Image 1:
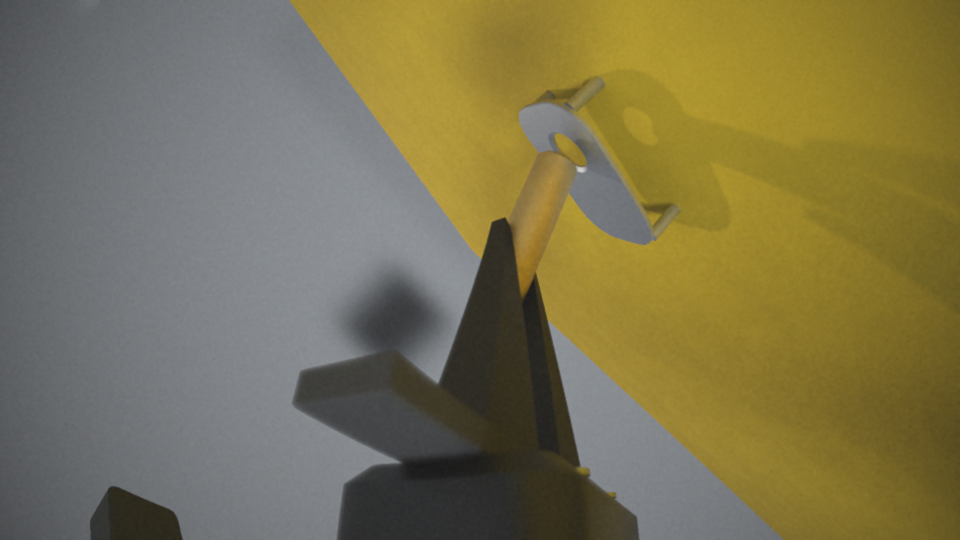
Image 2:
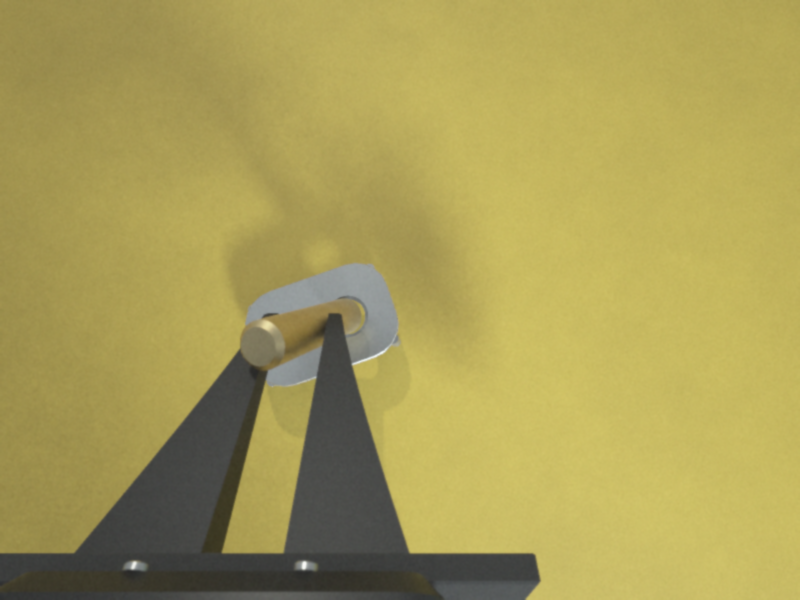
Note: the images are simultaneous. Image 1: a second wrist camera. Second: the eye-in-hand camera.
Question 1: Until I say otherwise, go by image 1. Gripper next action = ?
Swing the gripped shaft's back end 21° toward the top of the picture and 5° away from the viewer, pivoting on its leading end. Shift the gripped shaft 1 mm away from the viewer. Then push it straight in.

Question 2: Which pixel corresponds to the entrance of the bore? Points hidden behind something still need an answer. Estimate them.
(567, 152)

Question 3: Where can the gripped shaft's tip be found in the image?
(558, 159)

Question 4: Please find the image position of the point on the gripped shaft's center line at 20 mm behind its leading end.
(538, 206)

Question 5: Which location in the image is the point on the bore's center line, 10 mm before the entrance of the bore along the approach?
(550, 169)

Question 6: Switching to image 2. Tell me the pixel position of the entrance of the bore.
(347, 316)

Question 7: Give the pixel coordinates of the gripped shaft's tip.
(346, 315)

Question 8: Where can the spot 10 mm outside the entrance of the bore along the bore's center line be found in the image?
(343, 312)

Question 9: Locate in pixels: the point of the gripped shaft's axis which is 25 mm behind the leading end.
(321, 324)

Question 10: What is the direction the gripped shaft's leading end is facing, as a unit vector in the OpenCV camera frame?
[0.28, -0.10, 0.95]

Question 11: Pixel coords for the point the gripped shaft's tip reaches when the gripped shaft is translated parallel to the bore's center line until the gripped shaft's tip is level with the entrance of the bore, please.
(348, 317)

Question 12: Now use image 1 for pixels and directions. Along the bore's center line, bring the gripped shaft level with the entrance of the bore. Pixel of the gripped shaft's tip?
(567, 151)
